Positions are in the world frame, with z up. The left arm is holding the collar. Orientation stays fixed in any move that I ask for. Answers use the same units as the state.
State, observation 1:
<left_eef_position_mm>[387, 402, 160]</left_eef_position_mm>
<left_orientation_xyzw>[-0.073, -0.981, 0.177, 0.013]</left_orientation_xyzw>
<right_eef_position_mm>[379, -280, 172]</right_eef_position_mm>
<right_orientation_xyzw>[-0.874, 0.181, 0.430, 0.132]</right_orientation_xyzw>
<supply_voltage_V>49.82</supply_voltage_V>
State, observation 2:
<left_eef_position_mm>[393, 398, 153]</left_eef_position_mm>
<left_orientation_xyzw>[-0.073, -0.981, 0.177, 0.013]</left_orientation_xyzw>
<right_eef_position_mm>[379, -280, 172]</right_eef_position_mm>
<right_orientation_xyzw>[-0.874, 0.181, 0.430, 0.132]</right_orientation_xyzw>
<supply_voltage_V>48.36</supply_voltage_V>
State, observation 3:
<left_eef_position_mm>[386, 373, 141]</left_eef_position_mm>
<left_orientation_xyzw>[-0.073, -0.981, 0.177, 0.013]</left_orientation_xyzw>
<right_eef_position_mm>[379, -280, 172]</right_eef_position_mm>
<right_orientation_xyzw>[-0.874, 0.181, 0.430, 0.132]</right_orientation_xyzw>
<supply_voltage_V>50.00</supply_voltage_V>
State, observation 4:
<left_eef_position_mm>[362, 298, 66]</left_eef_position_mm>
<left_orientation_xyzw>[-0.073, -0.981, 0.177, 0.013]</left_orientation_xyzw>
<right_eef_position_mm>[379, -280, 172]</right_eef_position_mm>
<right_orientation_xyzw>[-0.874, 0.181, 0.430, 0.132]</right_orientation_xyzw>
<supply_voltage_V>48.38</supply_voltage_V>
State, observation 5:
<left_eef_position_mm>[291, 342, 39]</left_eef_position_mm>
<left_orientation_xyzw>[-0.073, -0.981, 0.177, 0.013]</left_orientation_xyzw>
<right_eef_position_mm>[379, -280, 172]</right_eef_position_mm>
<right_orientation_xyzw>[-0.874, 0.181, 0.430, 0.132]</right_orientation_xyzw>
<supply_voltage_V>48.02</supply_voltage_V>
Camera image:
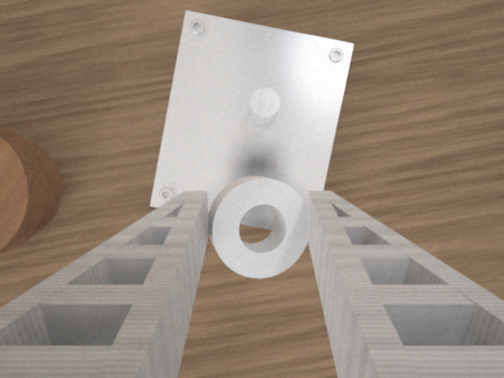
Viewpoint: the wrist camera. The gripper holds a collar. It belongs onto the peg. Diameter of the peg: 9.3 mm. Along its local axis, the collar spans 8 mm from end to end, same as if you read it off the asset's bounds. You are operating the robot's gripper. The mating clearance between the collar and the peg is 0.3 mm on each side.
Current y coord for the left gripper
342 mm
